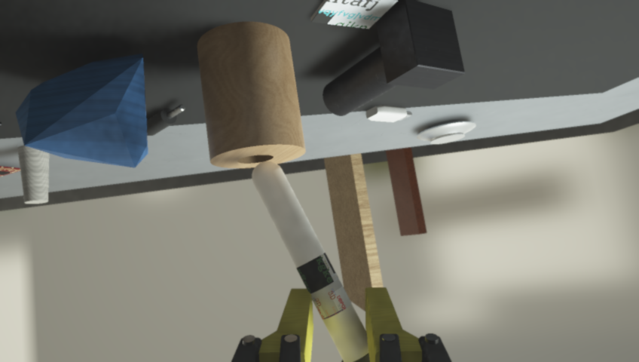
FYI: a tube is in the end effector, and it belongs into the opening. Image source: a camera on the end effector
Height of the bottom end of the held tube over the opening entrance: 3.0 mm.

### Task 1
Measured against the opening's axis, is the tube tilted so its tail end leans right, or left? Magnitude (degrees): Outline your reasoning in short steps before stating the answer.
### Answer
Tip at (260, 163)
50 mm back along its center line: (308, 256)
If it were straight, that would be at (274, 268)
The difference has a component of 35.3 px right
At about 2.16 px/mm, that's 35.3 / 2.16 = 16.3 mm
Its tail end leans asin(16.3 / 50) = 19° that way, so its tip points left
Answer: right, 19 degrees
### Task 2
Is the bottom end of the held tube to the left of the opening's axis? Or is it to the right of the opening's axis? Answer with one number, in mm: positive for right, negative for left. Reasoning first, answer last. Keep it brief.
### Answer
Tip at (260, 163), opening at (255, 159)
Gap along the axis ≈ 3.0 mm
Pushed straight in, it lands at (260, 157)
Its miss has a component of 4.6 px right
Scale that way ≈ 2.08 px/mm
Offset = 4.6 / 2.08 = 2.2 mm
Answer: 2.2
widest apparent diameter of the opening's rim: 36 px
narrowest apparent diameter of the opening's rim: 8 px
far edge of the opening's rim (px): (256, 162)
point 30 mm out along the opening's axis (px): (263, 220)
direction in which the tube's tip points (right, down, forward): [-0.47, -0.87, 0.13]
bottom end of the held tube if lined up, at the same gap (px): (256, 165)
